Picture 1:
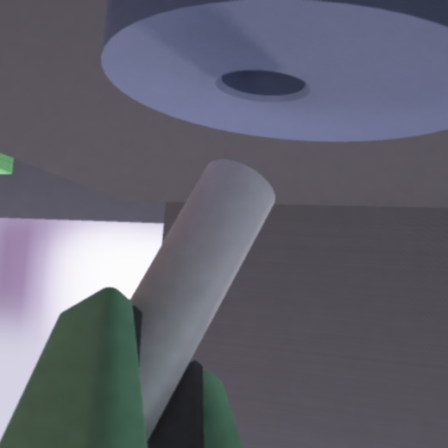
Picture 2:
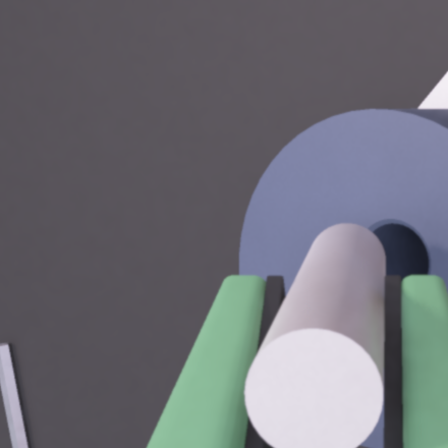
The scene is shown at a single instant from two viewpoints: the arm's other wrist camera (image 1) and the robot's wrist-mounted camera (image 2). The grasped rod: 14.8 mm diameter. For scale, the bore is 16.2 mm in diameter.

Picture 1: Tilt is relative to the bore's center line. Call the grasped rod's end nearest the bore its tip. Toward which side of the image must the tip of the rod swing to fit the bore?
Left

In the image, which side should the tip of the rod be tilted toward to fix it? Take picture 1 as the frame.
Left

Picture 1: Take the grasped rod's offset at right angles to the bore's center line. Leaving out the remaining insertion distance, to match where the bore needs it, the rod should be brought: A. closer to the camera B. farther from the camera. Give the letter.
A

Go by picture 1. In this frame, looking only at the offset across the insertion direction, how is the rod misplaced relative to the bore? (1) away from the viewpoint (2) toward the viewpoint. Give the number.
1

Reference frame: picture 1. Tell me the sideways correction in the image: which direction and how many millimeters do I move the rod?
Right, 2 mm

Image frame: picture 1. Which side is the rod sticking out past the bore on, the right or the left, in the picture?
left

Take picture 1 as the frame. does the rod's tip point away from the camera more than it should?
yes

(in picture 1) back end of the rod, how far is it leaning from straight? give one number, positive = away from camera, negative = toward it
-22°

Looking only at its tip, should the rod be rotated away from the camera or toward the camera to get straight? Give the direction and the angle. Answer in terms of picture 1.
Toward the camera, 22°
